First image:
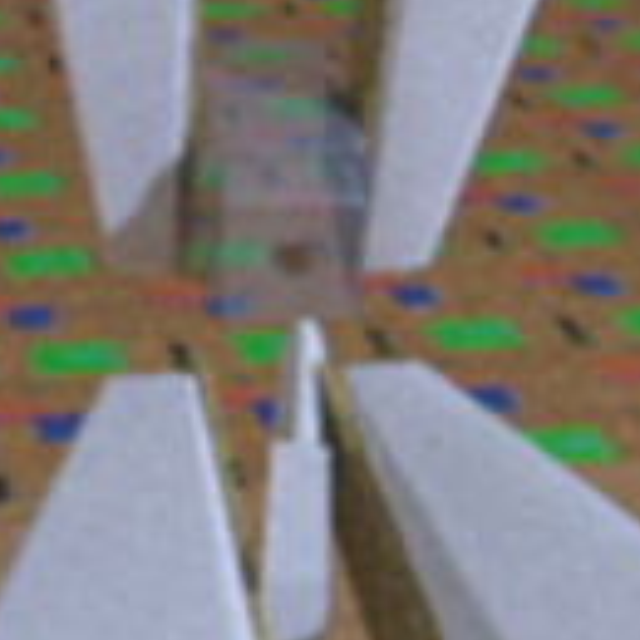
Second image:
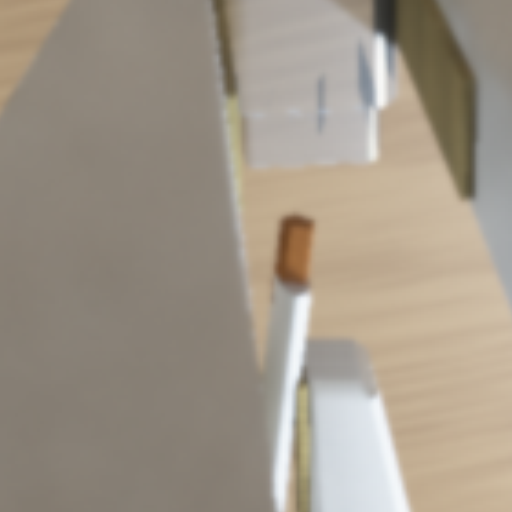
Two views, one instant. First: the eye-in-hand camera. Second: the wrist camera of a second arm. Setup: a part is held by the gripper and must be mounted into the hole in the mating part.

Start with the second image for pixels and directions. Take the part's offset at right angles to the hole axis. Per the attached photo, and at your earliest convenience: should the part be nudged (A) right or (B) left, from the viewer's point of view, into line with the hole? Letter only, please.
A
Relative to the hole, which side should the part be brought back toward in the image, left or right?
Right
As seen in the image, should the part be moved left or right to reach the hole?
Right
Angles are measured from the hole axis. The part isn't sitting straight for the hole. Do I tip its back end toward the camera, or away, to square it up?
Away
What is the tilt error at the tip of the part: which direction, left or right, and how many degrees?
Right, 8.0°
